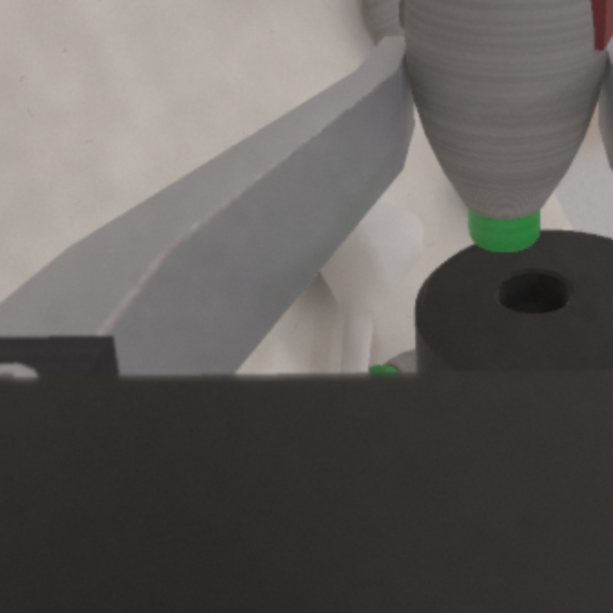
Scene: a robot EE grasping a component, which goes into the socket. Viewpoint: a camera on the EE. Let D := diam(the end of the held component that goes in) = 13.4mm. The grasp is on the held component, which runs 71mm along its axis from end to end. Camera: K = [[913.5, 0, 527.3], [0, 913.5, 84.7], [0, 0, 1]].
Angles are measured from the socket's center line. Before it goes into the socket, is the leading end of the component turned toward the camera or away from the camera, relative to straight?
away
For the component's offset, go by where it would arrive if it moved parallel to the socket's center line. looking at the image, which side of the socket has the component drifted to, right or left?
left
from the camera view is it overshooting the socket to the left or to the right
to the left
